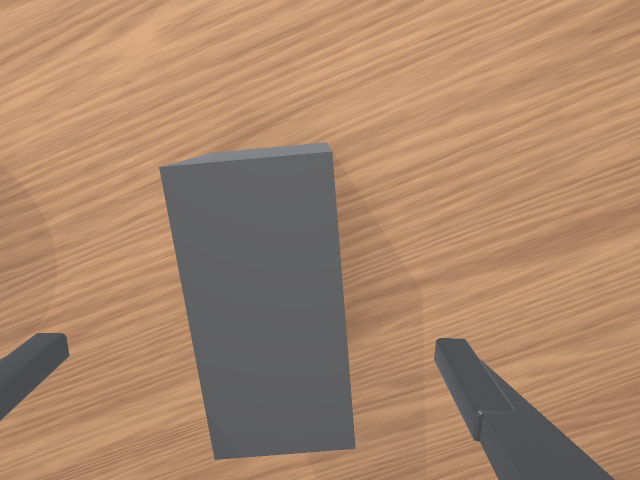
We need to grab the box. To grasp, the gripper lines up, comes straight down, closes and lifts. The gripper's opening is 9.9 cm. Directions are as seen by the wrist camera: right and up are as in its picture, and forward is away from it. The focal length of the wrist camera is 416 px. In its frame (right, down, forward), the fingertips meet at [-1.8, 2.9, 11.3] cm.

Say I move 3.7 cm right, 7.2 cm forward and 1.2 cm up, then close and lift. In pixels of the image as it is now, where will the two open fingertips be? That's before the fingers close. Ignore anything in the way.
[249, 277] and [472, 281]

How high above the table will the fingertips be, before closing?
2.5 cm

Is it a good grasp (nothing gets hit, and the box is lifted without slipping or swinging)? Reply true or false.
false
